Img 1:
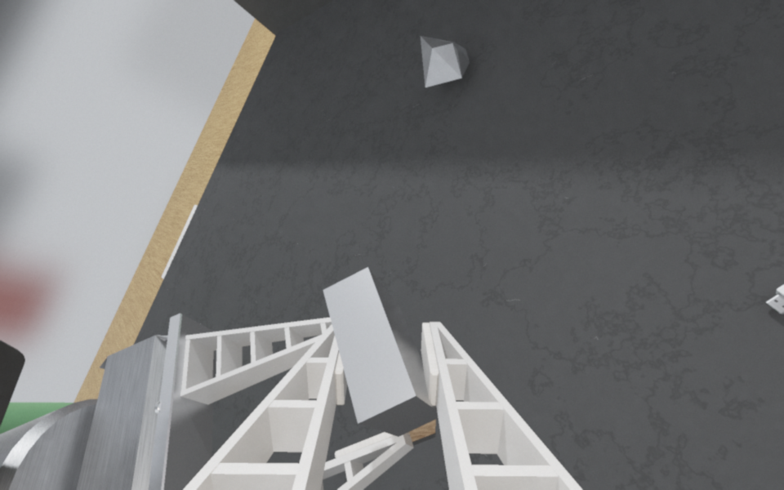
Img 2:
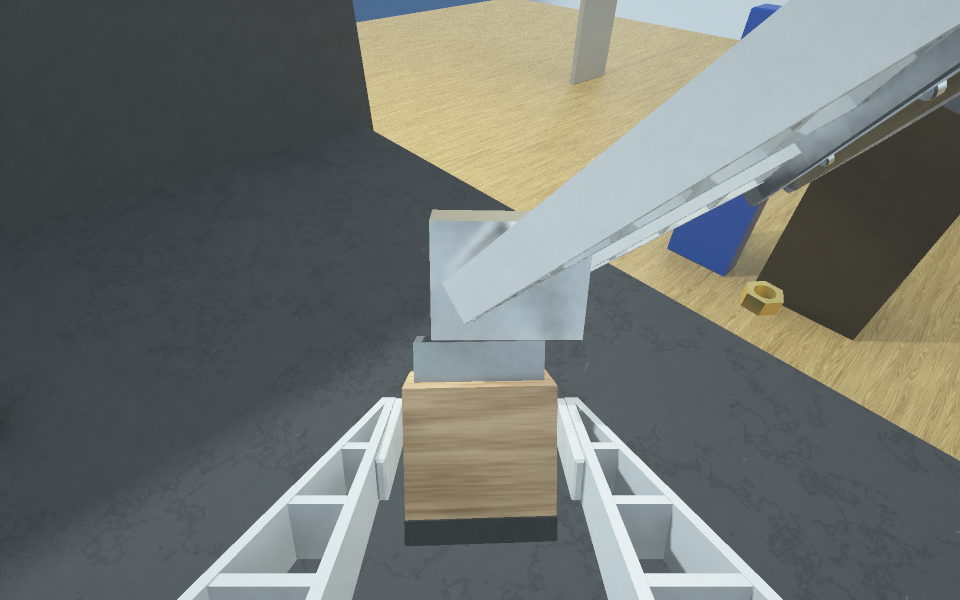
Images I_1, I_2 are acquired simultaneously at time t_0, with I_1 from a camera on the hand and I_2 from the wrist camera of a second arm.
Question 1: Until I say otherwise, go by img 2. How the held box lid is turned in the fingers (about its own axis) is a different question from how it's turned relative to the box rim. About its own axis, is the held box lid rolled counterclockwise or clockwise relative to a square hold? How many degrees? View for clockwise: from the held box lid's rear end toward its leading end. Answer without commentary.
20 degrees counterclockwise

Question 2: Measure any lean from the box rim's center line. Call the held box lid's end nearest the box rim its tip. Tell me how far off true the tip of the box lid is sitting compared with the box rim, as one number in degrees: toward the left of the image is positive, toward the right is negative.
2°

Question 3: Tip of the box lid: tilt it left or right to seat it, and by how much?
Right by 2°

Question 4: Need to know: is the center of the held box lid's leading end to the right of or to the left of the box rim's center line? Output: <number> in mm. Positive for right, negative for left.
6.3

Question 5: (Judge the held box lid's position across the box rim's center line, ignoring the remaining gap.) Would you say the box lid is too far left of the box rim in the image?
No

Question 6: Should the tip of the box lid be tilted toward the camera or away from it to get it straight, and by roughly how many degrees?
Toward the camera, 15°

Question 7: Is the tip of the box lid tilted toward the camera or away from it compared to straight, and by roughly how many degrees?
Away from the camera, 15°

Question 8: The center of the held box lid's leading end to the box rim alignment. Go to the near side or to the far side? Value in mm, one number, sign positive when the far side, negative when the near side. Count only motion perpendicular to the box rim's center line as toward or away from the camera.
-0.6

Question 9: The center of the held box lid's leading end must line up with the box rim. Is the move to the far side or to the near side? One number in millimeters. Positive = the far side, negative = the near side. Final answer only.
-0.6
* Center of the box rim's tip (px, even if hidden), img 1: [392, 349]
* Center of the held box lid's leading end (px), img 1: [399, 365]
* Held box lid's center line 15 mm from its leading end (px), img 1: [381, 351]
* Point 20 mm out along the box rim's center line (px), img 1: [386, 318]
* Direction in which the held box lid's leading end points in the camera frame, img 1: [0.33, 0.52, 0.79]
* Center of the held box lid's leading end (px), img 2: [504, 328]
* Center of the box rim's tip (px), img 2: [478, 338]
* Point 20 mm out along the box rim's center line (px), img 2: [477, 254]
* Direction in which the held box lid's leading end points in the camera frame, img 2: [-0.02, 0.94, 0.35]
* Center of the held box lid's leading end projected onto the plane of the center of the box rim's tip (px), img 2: [504, 337]
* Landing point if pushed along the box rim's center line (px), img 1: [400, 368]

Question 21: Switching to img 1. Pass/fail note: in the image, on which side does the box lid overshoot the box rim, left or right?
Right
